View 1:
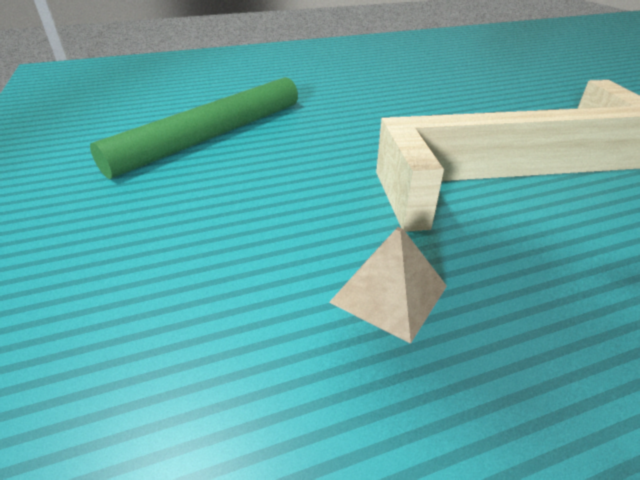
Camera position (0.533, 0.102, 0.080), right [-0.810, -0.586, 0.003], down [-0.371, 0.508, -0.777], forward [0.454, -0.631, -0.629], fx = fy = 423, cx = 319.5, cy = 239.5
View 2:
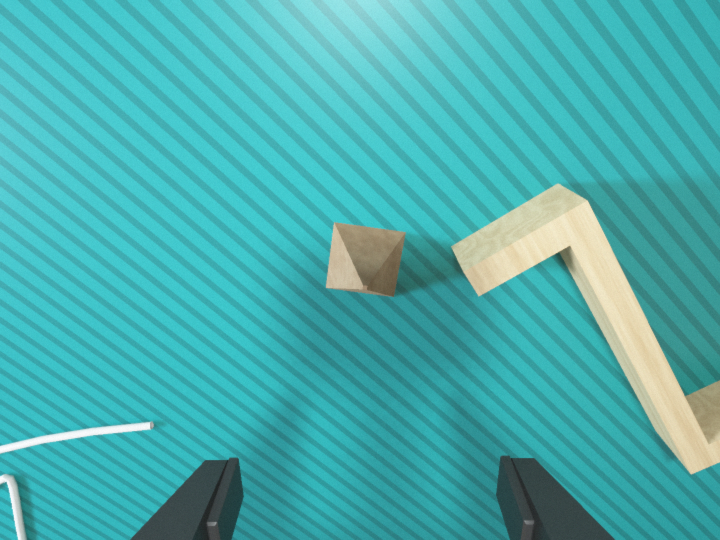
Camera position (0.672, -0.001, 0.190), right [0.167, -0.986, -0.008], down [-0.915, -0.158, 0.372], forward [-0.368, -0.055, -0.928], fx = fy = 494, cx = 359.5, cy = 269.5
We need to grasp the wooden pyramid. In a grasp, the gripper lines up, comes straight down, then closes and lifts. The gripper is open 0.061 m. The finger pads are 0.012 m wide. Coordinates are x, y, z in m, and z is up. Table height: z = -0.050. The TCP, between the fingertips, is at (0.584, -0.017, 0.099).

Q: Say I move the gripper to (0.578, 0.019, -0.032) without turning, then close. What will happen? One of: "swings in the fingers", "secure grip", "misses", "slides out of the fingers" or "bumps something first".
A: bumps something first

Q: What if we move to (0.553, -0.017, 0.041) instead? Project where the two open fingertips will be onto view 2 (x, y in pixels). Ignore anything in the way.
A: (270, 421) and (436, 420)

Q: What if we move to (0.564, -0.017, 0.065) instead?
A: (260, 445) and (453, 443)

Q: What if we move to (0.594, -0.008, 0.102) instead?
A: (199, 449) and (472, 447)

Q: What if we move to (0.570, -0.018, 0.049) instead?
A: (274, 396) and (452, 394)
